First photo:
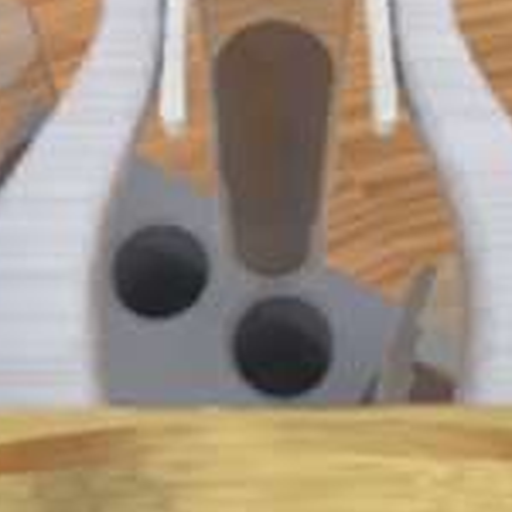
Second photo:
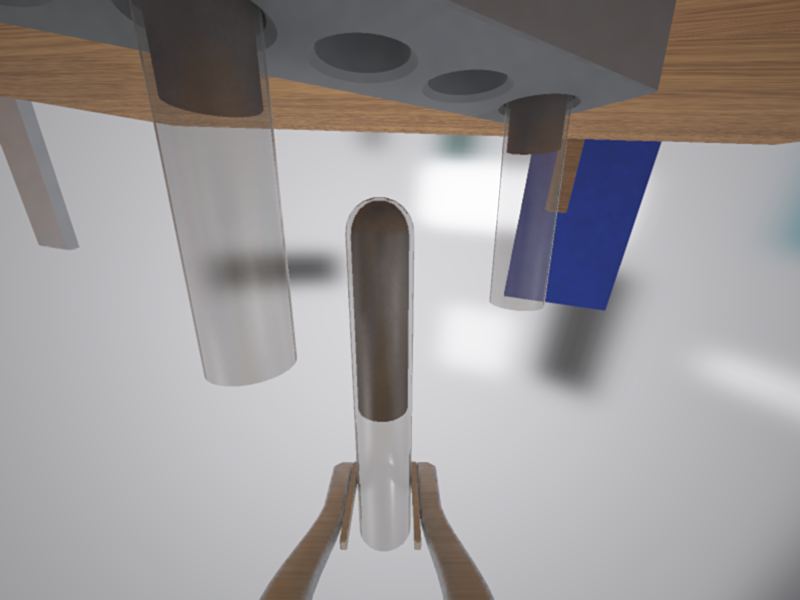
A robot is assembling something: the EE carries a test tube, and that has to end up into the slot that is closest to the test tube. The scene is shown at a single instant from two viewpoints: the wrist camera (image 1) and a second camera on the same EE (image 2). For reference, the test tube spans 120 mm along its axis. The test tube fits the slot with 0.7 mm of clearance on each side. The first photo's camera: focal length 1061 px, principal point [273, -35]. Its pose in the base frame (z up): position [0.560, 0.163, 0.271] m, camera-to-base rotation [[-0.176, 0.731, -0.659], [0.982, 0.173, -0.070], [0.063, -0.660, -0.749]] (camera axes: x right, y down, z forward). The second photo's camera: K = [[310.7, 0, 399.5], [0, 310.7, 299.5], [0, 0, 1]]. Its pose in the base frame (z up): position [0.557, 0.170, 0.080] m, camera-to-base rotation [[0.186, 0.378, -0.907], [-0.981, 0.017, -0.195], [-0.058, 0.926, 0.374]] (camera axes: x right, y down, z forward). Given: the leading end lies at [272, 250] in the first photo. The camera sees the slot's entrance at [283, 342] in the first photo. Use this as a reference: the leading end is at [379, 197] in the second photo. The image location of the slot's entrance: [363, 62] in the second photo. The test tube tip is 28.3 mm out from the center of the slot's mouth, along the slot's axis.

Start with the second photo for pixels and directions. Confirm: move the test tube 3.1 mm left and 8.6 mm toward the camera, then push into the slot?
Yes. It's already straight, so go ahead.

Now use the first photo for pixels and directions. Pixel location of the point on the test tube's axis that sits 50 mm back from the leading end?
[273, 127]

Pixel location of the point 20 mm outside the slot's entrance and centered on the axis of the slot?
[285, 311]

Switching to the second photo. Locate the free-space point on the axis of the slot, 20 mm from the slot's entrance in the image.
[366, 159]

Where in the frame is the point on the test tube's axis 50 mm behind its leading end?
[382, 361]

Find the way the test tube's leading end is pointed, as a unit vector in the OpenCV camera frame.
[0.00, -0.96, -0.28]

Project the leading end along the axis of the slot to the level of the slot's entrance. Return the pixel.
[377, 78]

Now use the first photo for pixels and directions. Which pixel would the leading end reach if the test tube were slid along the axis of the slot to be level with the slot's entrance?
[271, 300]
